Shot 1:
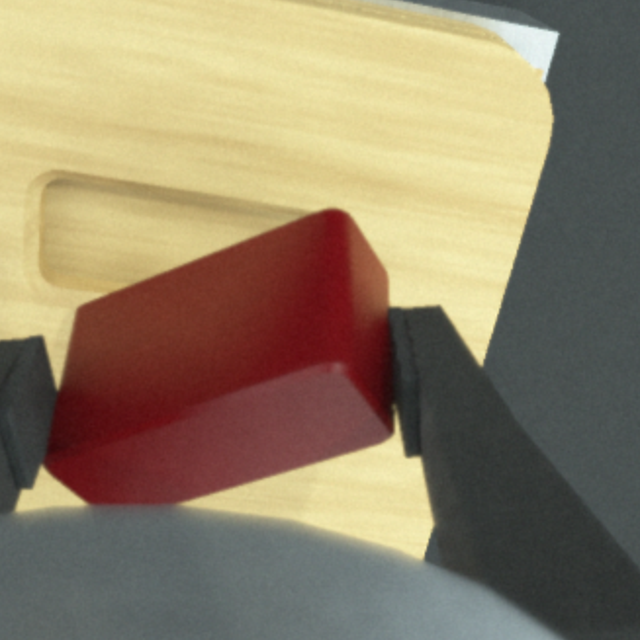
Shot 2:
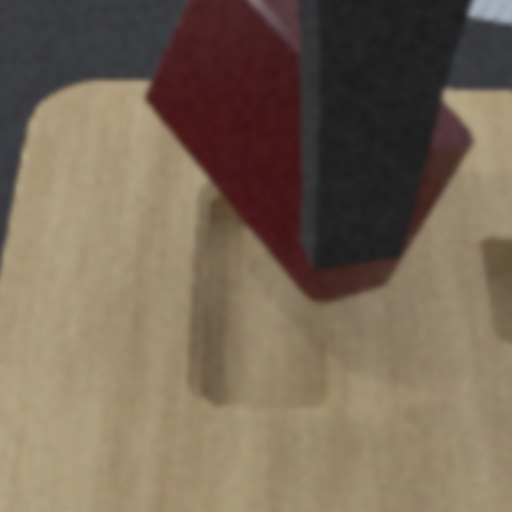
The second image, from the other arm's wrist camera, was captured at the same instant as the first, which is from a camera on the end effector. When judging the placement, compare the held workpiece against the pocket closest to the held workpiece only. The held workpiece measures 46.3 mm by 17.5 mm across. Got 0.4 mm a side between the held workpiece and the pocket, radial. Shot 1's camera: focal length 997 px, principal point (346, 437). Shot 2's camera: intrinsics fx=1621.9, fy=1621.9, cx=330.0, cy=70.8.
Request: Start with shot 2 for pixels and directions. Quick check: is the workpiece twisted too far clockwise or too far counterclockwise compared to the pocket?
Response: counterclockwise
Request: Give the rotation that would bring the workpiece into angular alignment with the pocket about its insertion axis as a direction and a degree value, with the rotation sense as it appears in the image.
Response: clockwise 38.4 deg
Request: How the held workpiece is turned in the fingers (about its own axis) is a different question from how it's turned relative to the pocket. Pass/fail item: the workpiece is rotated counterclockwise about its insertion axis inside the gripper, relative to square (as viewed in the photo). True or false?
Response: True
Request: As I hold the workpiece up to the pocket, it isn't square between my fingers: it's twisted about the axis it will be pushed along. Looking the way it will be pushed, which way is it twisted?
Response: Counterclockwise
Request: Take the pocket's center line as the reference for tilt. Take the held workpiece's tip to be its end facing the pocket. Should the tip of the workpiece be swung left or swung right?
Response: It should be swung right.
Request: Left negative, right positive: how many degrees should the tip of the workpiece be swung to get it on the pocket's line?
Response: 20.5°
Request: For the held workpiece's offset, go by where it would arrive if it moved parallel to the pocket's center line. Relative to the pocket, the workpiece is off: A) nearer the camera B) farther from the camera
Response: B
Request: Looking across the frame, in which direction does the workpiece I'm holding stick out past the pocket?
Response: To the left.
